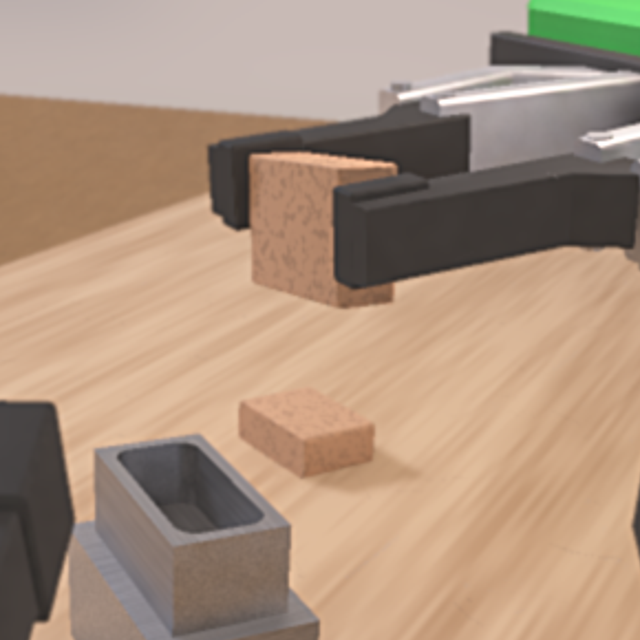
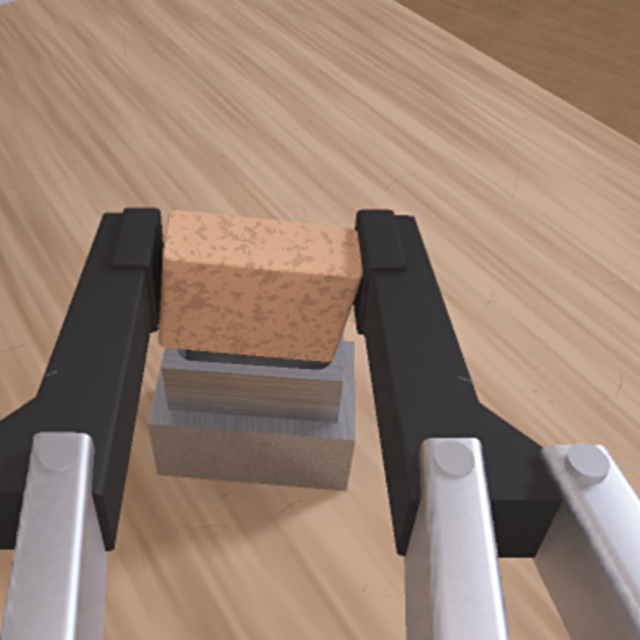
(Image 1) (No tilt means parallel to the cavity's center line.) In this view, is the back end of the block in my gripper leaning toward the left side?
Yes
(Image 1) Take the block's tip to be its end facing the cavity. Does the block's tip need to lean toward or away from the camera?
It needs to lean away from the camera.
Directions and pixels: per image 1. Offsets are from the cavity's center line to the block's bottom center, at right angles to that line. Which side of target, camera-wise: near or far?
Far.
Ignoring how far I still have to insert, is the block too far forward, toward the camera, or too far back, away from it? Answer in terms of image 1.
It's too far back.
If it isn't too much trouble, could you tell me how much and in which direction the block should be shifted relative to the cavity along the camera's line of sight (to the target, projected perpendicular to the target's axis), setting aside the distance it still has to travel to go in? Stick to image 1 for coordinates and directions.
11.0 mm toward the camera
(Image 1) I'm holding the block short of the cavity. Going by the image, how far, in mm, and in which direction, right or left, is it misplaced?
22.2 mm, right
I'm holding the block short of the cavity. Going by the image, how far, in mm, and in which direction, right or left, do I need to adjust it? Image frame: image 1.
22.2 mm, left
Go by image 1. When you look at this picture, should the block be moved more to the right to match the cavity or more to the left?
left
